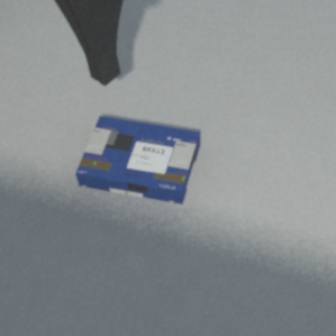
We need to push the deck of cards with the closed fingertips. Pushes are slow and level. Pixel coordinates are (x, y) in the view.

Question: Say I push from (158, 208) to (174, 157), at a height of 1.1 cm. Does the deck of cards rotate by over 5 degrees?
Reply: Yes
